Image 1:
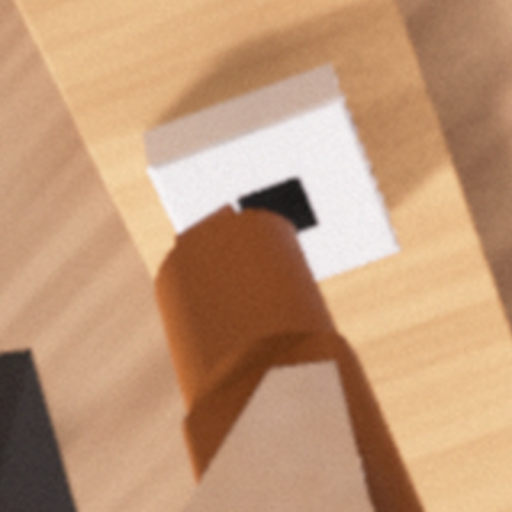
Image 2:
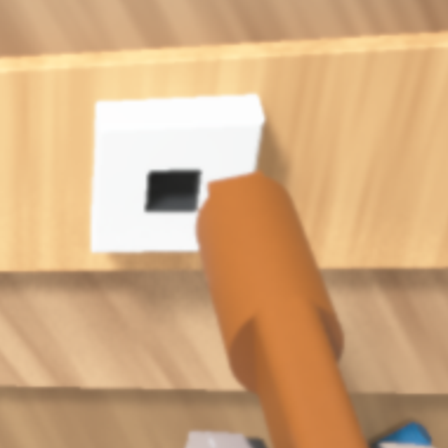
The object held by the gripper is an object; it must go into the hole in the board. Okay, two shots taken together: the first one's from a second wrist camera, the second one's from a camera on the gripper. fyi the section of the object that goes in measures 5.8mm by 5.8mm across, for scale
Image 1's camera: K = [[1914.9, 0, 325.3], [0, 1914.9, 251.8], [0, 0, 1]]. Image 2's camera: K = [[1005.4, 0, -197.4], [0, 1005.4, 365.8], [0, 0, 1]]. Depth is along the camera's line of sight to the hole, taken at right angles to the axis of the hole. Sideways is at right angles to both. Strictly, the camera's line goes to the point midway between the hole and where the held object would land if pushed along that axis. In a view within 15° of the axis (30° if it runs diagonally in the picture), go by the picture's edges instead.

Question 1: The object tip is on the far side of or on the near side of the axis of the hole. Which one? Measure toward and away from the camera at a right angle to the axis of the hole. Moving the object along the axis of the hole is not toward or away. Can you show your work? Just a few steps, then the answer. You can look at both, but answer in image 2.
Image 2: tip at (235, 195), hole at (172, 191)
Image 1: tip at (217, 240), hole at (278, 211)
Let g be the gap along the axis, d the offset away from image 2's camera, and s the offset to the right in image 2
s ≈ 6.6 mm
In image 2 it looks 1.6 mm out along the axis: 0.54 g + 0.84 d - 0.04 s = 1.6
In image 1 it looks 1.2 mm out along the axis: 0.58 g - 0.3 d - 0.76 s = 1.2
Solving: g = 8.9 mm, d = -3.5 mm
Answer: Near side
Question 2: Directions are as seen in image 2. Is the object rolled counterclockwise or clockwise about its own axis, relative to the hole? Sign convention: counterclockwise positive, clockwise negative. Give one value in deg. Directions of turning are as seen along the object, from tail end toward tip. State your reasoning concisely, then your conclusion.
Across its tip, its midline runs from (207, 200) to (263, 189)
Matched to the hole, that would run from (207, 197) to (262, 193)
So it's rolled about 10° counterclockwise
Answer: 10
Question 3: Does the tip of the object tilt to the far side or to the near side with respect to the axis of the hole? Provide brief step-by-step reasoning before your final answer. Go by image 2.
Tip at (235, 195)
30 mm back along its center line: (299, 395)
If it were straight, that would be at (274, 375)
The difference has a component of 25.4 px to the far side
At about 7.96 px/mm, that's 25.4 / 7.96 = 3.2 mm
Its tail end leans asin(3.2 / 30) = 6° that way, so its tip points to the near side
Answer: Near side
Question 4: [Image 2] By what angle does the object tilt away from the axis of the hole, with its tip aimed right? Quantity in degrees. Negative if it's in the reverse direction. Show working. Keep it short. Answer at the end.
Tip at (235, 195)
30 mm back along its center line: (299, 395)
If it were straight, that would be at (274, 375)
The difference has a component of 22.2 px right
At about 12.14 px/mm, that's 22.2 / 12.14 = 1.8 mm
Its tail end leans asin(1.8 / 30) = 3° that way, so its tip points left
Answer: -3
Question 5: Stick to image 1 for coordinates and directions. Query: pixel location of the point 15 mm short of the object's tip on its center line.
(248, 331)
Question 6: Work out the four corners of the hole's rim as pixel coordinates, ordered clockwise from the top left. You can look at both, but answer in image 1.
(233, 197), (299, 173), (321, 226), (256, 249)
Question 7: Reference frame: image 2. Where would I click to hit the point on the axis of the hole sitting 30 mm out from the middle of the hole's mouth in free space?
(194, 351)
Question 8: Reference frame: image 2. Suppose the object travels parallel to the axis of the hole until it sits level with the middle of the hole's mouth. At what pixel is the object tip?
(226, 154)
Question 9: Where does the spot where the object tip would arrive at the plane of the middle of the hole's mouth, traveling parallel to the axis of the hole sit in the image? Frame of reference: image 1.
(206, 183)
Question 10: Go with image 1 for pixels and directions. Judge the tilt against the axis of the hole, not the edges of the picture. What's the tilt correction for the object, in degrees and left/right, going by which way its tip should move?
4° right
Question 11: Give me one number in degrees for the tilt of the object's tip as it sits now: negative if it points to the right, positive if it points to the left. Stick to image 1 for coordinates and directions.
+4°
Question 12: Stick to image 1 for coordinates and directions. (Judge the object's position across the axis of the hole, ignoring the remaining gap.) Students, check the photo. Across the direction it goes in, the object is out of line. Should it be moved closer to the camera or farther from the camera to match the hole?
Farther
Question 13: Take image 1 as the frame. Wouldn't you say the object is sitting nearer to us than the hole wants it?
Yes
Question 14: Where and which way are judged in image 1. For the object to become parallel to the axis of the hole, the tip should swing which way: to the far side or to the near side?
Near side
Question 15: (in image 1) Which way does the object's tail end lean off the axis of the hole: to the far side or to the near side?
Near side
